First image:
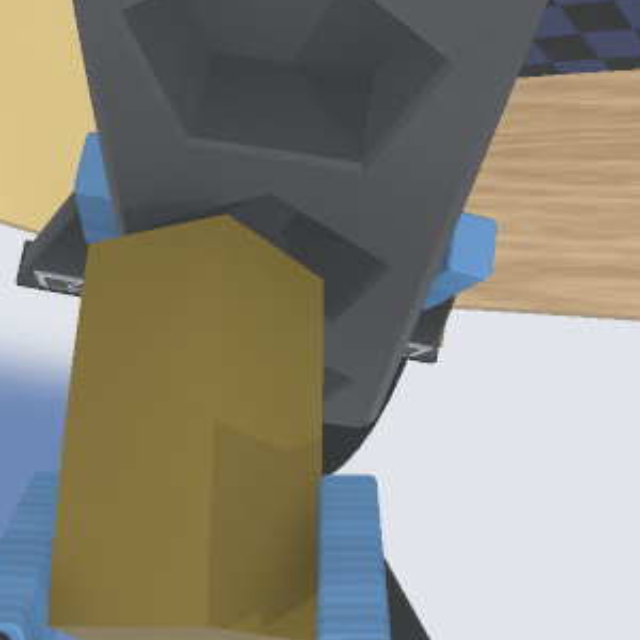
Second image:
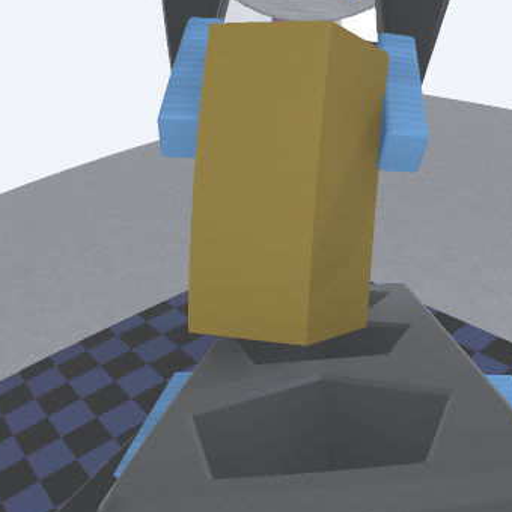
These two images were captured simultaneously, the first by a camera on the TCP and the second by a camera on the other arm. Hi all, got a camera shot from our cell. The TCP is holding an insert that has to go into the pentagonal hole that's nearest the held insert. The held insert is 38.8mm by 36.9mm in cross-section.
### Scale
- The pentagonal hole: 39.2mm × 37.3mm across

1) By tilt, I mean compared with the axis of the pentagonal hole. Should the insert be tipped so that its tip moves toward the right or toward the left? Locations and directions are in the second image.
Its tip should move toward the right.
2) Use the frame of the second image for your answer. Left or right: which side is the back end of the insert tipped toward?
Right
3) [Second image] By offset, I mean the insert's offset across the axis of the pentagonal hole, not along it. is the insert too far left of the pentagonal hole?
yes
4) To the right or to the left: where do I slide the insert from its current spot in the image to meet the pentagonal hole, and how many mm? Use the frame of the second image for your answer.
To the right, 10.3 mm
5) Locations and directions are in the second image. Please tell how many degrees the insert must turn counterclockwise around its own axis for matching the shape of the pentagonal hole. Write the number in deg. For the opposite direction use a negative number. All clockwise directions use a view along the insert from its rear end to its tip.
+13
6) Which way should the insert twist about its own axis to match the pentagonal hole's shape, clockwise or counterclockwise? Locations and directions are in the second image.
counterclockwise
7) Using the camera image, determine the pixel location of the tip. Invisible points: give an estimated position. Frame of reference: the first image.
(200, 279)
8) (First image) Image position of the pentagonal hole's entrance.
(265, 267)
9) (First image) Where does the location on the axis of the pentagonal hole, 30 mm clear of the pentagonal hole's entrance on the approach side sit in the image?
(233, 433)
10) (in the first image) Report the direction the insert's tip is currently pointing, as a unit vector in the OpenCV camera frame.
[-0.01, -0.92, 0.39]
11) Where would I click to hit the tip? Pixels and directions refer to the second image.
(272, 322)
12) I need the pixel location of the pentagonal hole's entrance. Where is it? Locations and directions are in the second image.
(321, 338)
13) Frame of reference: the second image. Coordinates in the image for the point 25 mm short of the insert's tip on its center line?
(278, 204)
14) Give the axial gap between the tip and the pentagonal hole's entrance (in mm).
4.2
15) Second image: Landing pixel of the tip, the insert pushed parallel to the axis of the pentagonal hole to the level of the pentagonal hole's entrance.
(274, 342)
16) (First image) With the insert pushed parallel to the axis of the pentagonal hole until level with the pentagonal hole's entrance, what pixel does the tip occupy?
(205, 258)
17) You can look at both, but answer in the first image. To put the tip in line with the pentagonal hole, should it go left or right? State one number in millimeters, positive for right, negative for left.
+10.2
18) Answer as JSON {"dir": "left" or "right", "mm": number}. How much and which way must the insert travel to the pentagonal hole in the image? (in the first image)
{"dir": "right", "mm": 10.2}
